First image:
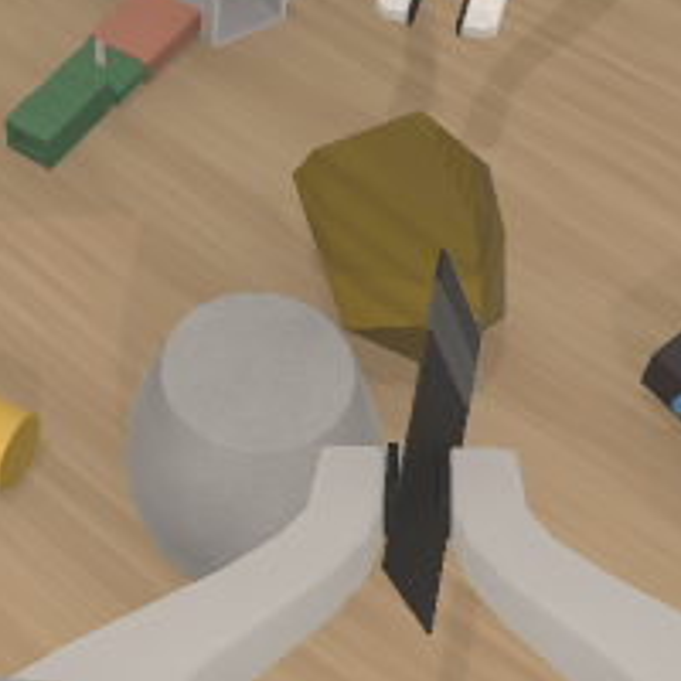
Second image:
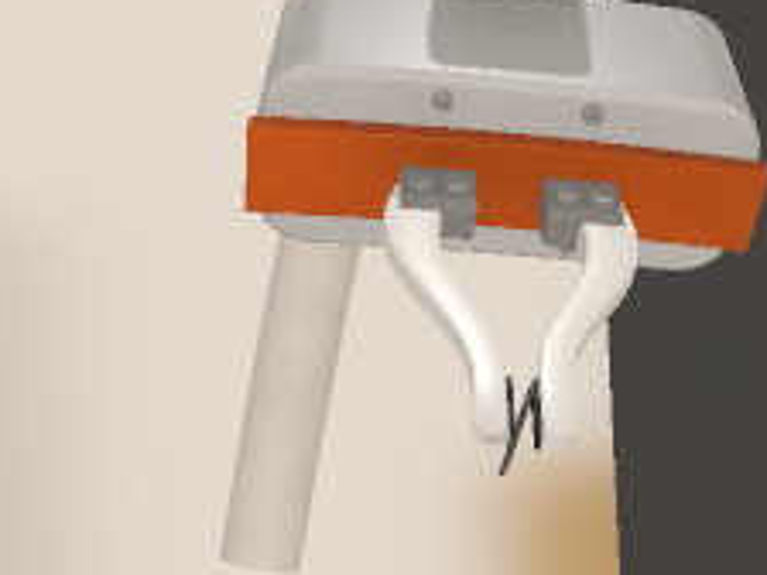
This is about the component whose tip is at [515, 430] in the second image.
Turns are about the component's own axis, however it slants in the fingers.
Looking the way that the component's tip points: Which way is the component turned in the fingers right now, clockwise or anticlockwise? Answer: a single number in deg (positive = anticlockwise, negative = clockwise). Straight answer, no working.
16
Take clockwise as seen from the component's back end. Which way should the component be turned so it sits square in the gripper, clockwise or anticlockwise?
Clockwise
